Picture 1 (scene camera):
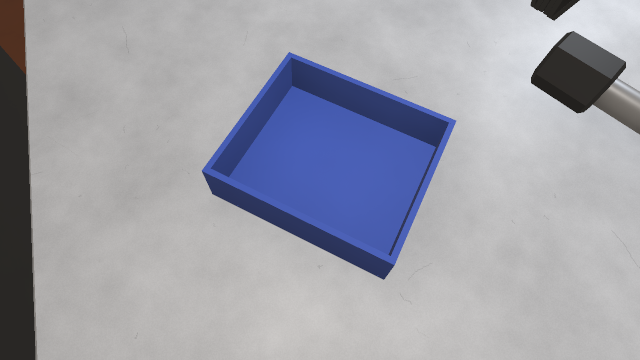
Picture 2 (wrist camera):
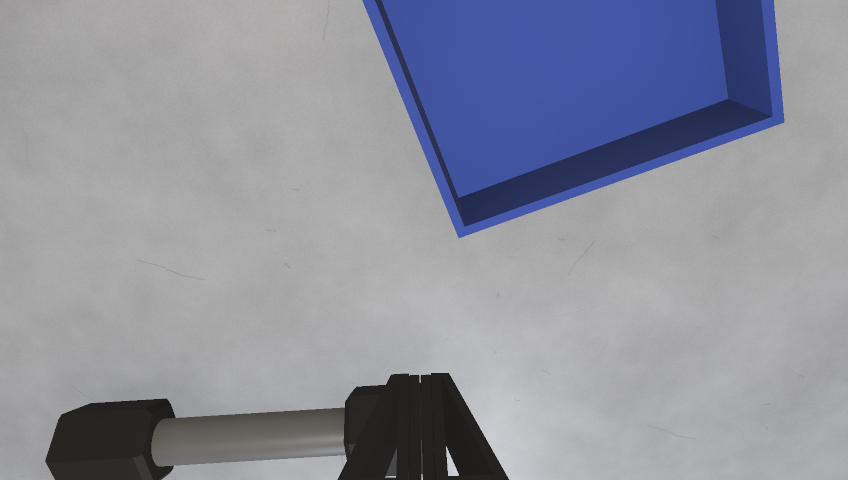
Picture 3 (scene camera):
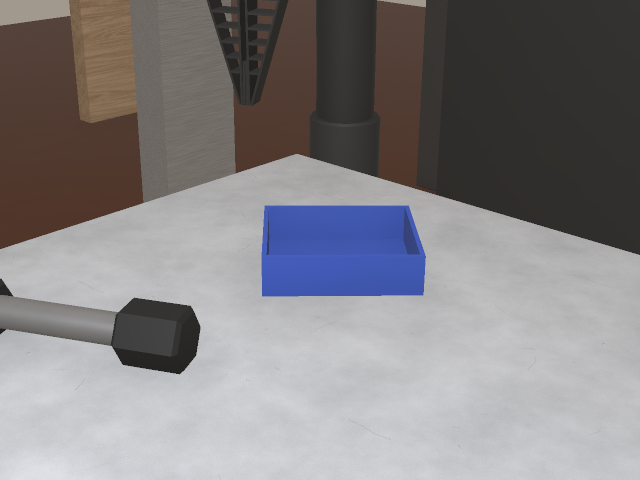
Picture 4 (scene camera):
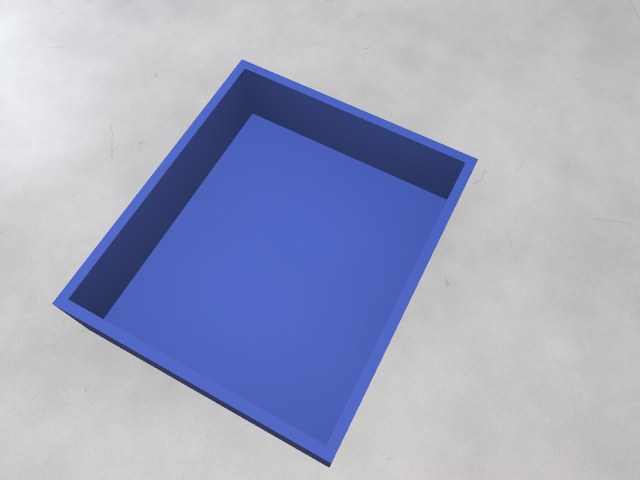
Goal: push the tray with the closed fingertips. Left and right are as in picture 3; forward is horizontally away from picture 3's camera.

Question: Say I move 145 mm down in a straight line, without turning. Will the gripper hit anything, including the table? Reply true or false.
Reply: true
